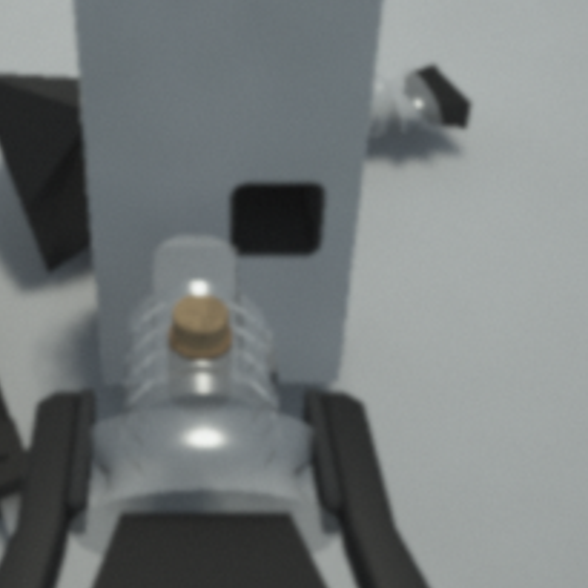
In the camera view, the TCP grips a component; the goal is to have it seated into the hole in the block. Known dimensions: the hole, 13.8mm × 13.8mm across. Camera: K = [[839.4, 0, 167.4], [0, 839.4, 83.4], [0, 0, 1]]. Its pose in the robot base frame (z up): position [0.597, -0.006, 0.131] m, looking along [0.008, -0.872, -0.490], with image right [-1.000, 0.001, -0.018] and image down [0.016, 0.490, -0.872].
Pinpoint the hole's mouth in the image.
(276, 220)
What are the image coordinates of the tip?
(193, 249)
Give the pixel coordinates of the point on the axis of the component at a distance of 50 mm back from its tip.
(206, 554)
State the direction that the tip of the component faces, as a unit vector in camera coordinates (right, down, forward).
[0.00, -0.45, 0.89]
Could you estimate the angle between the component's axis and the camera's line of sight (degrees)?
38 degrees
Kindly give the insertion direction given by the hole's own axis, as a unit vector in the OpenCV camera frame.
[0.00, -0.49, 0.87]
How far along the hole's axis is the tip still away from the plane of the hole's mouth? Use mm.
5 mm
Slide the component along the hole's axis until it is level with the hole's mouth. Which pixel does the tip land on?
(192, 227)
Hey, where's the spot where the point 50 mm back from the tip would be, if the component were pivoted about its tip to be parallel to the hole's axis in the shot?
(206, 566)
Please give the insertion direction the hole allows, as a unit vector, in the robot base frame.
[0.00, -1.00, 0.00]
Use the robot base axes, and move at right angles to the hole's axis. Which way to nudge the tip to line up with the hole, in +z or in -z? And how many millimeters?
+z, 1 mm
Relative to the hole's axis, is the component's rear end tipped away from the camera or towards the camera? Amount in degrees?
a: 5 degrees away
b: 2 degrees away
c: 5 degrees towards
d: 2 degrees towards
d
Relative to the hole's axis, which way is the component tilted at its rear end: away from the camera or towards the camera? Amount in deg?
Towards, 2 degrees
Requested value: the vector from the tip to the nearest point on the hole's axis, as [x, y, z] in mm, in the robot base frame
[-13.5, 0.0, 1.2]
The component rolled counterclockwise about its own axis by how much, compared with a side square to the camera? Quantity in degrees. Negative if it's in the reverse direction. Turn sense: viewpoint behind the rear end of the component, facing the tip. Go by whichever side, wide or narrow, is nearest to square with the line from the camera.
-3
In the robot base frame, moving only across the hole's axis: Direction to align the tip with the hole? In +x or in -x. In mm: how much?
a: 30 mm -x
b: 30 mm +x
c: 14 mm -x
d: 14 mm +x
c
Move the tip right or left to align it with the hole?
Right
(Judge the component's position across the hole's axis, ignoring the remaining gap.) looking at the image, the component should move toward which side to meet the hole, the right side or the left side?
the right side
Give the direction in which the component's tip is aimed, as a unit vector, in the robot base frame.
[0.00, -1.00, -0.04]
